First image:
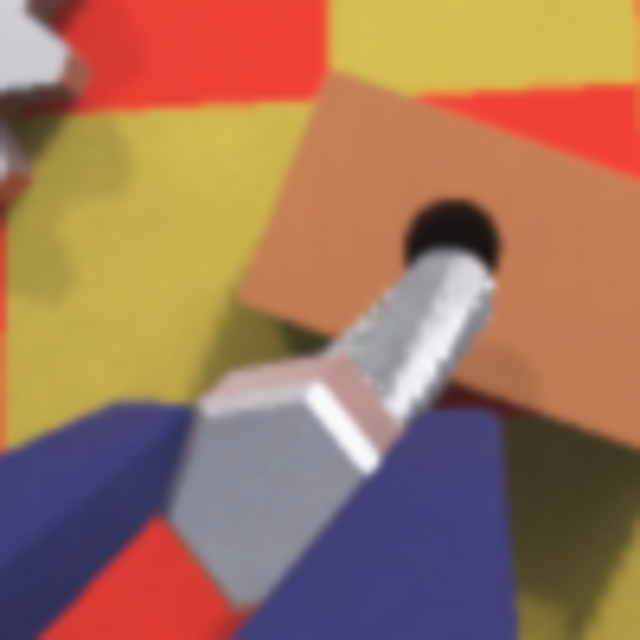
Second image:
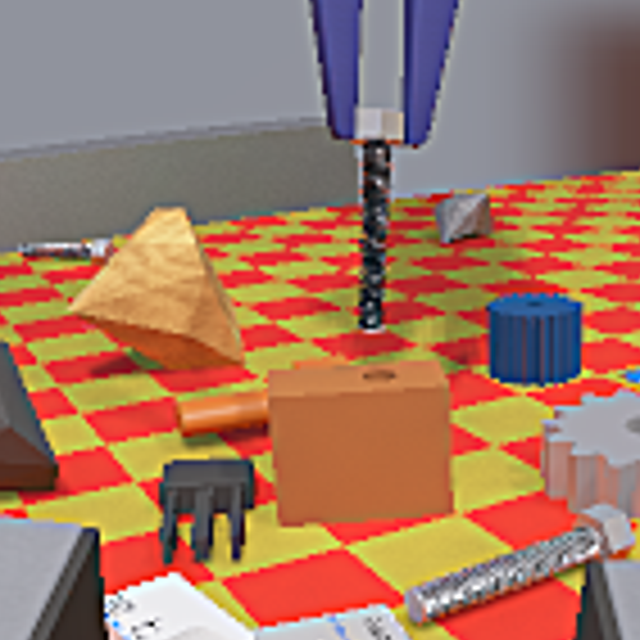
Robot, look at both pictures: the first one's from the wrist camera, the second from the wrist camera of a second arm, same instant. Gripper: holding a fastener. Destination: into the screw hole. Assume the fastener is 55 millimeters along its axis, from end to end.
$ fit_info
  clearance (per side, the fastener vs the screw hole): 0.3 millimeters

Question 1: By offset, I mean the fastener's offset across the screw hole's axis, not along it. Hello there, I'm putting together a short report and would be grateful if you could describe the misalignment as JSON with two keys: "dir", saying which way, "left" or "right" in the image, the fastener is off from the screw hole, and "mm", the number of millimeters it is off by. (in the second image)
{"dir": "left", "mm": 1.6}
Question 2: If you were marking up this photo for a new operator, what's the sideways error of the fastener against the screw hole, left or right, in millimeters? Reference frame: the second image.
Left, 1.6 mm
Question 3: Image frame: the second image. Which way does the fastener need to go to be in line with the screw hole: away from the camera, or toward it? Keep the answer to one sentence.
It needs to go toward the camera.
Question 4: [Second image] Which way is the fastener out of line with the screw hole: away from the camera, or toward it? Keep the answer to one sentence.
It is out of line away from the camera.
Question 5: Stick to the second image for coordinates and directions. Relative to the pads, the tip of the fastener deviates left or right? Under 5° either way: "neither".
neither
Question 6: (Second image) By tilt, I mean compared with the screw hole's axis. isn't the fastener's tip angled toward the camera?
yes
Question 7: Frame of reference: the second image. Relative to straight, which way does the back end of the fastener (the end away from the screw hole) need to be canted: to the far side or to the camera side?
Camera side
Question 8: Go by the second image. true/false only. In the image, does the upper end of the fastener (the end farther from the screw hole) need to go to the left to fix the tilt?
true
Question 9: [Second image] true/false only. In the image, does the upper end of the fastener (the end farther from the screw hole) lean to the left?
false
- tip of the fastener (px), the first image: [448, 298]
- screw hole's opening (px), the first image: [451, 248]
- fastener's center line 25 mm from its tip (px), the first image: [381, 374]
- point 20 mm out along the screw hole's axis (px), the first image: [450, 239]
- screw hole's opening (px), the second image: [379, 375]
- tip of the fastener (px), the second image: [371, 331]
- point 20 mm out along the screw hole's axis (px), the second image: [376, 297]
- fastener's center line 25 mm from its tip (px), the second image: [374, 230]
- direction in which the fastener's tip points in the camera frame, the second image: [-0.03, 1.00, -0.01]
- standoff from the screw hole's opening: 10.3 mm
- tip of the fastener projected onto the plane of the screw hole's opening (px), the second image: [372, 370]
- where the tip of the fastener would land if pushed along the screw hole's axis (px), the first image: [448, 299]
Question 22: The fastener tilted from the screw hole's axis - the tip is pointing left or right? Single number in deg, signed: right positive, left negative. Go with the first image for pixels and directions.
10.1
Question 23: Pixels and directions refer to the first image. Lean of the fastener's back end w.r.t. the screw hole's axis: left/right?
left
